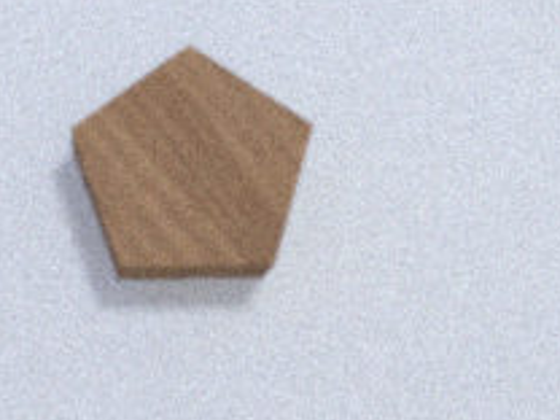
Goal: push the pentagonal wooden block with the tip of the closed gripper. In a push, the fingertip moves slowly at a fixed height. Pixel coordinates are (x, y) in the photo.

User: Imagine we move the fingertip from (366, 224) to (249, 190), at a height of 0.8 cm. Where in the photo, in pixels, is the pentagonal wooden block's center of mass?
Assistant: (190, 173)

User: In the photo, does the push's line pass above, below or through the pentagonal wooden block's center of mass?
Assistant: Through it

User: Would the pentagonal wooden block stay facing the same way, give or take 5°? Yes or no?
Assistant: Yes
